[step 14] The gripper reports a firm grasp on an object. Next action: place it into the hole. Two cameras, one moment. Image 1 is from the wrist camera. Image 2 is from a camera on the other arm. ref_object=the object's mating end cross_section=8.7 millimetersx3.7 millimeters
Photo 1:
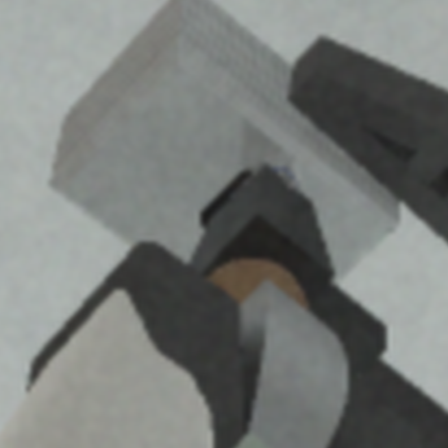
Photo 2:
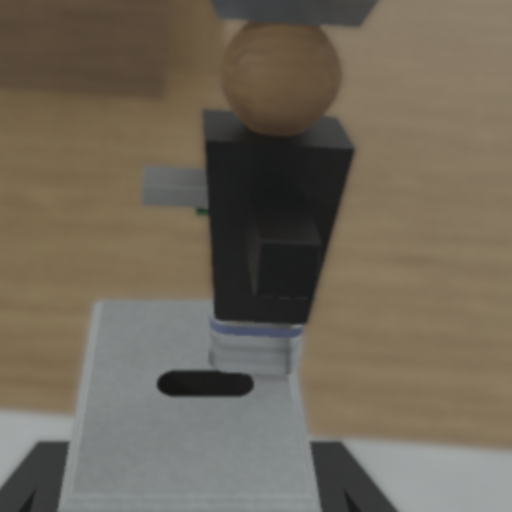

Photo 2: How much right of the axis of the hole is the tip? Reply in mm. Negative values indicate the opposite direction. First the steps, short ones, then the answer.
Tip at [252, 363], hole at [205, 383]
Gap along the axis ≈ 2.2 mm
Pushed straight in, it lands at [252, 383]
Its miss has a component of 46.8 px right
Scale that way ≈ 10.68 px/mm
Offset = 46.8 / 10.68 = 4.4 mm
Answer: 4.4
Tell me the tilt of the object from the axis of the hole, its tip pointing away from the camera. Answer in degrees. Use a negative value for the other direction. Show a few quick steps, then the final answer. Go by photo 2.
Tip at [252, 363]
30 mm back along its center line: [282, 50]
If it were straight, that would be at [260, 57]
The difference has a component of 10.0 px away from the camera
At about 3.67 px/mm, that's 10.0 / 3.67 = 2.7 mm
Its back end leans asin(2.7 / 30) = 5° that way, so its tip points toward the camera
Answer: -5
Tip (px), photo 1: [263, 185]
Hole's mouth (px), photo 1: [235, 202]
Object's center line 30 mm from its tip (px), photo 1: [246, 329]
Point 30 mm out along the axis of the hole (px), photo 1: [222, 377]
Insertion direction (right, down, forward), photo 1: [0.06, -0.63, 0.78]
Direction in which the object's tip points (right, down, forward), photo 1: [0.08, -0.54, 0.84]
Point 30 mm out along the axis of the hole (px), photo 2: [207, 83]
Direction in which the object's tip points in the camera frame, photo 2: [-0.07, 0.97, 0.25]
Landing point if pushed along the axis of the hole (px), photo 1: [263, 174]
